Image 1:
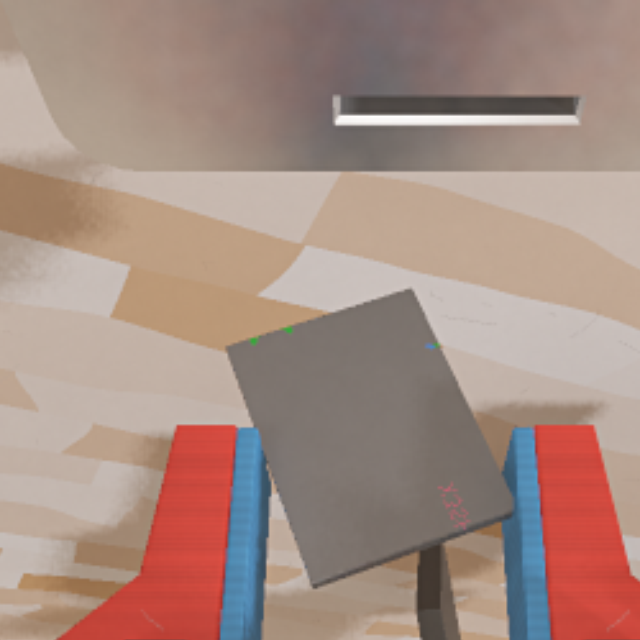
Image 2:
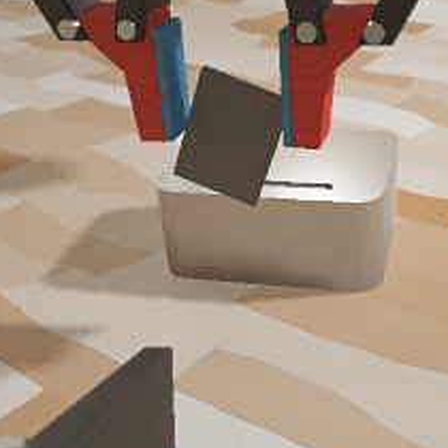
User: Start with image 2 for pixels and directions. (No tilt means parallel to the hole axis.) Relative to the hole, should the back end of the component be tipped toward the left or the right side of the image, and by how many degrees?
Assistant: Toward the left side, 20.3 degrees
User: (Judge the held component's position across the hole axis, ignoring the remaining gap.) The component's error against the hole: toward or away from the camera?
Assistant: Toward
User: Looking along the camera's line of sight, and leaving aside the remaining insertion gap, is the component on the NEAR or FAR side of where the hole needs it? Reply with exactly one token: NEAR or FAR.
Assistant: NEAR
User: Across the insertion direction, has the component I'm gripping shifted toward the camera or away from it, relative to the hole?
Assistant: It has shifted toward the camera.
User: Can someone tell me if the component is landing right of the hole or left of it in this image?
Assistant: It's landing left of it.
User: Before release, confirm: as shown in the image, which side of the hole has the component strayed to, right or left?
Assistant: Left
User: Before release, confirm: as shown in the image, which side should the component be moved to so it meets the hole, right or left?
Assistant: Right
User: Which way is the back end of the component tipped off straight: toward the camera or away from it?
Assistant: The back end is tipped toward the camera.
